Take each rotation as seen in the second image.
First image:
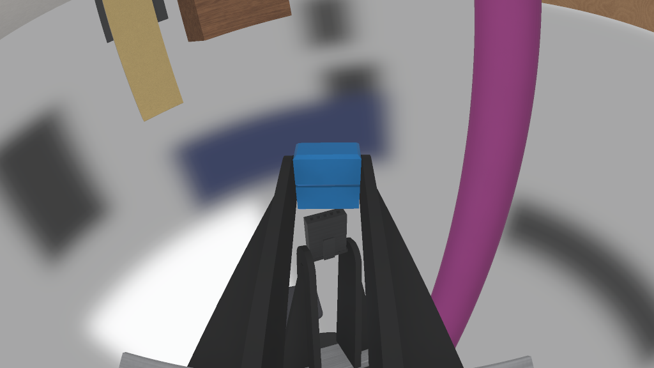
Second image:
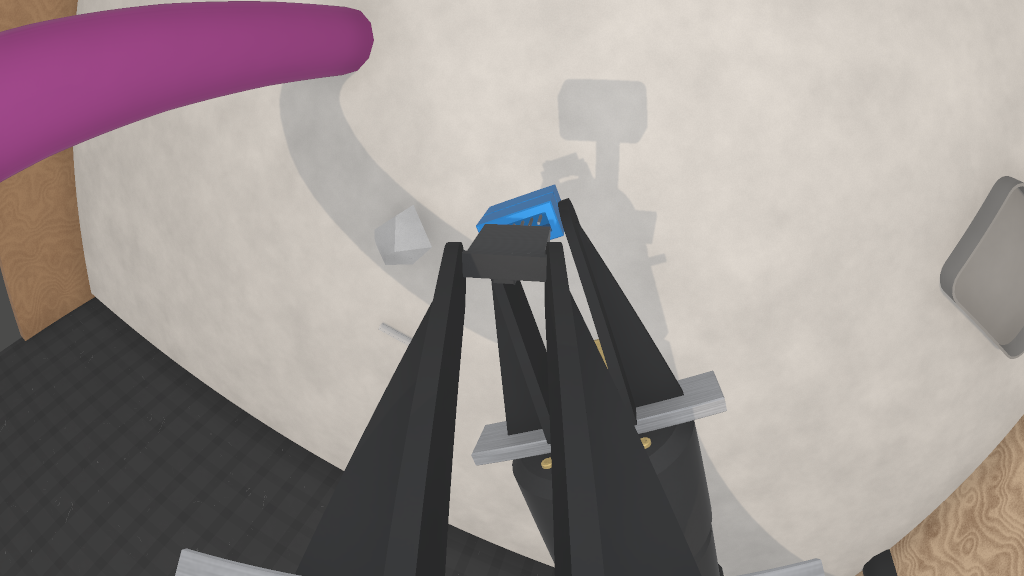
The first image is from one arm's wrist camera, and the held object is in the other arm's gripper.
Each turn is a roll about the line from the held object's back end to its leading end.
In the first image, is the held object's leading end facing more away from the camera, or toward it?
Toward
